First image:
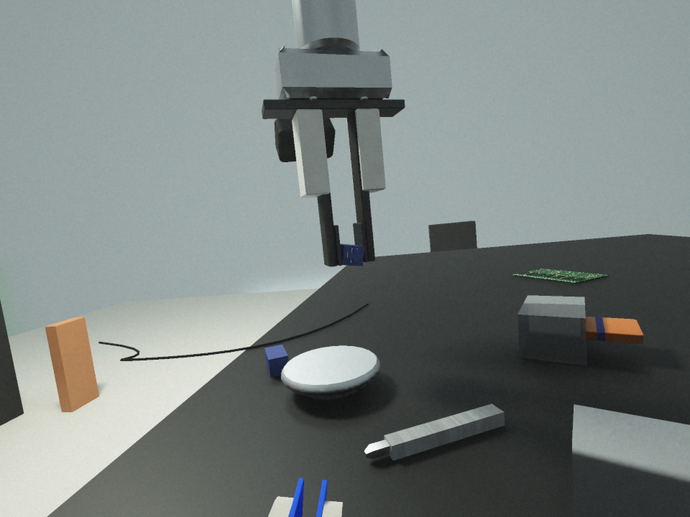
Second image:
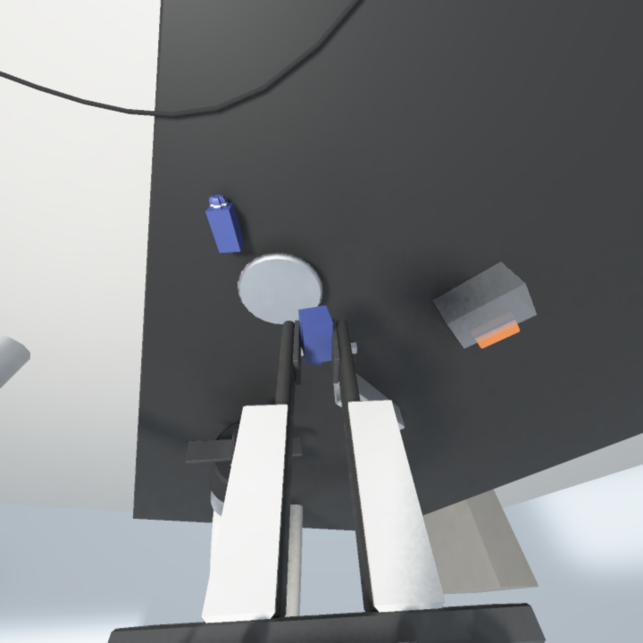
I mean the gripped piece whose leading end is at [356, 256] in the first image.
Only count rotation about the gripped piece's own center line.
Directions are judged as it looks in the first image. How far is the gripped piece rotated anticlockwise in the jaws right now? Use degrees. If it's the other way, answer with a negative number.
-11
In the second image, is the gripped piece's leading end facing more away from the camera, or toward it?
away
